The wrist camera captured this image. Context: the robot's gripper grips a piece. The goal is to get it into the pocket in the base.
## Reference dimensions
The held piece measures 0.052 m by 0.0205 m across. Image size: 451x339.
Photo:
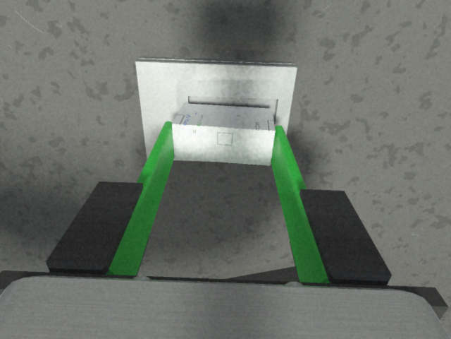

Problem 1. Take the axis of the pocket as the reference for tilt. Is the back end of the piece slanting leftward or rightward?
It slants leftward.

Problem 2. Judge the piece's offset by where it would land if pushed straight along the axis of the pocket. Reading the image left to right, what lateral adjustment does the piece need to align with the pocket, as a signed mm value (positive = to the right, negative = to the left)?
+3 mm

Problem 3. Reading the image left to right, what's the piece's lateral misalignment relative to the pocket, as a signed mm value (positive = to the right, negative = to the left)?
-3 mm

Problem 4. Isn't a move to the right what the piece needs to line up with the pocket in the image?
Yes

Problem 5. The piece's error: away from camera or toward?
Away from the camera.

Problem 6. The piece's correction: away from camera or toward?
Toward the camera.

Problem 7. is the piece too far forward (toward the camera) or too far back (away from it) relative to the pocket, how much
too far back, 3 mm
